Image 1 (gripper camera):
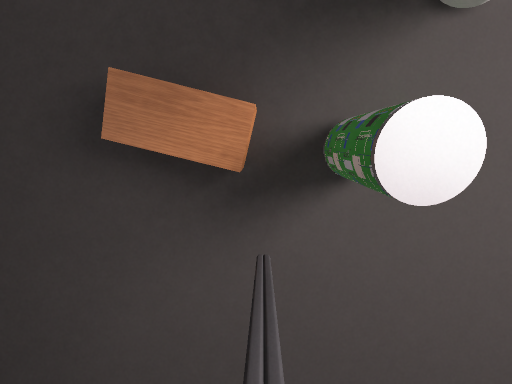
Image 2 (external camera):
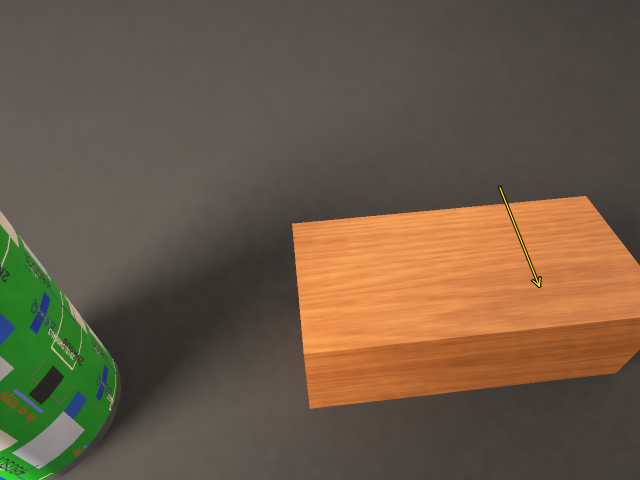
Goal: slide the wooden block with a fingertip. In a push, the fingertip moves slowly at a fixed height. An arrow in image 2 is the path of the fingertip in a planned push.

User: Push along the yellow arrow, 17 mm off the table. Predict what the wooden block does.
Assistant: It slides, and turns clockwise by about 20° (seen from above).
